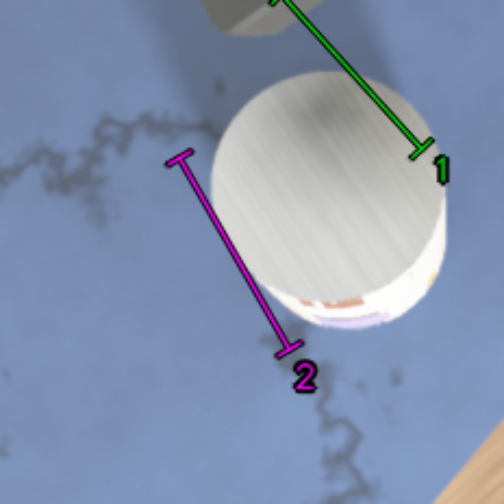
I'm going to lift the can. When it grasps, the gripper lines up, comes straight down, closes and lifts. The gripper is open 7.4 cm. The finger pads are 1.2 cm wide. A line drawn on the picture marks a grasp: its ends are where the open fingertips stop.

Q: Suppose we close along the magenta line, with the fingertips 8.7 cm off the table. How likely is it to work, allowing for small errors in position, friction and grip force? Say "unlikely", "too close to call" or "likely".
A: unlikely
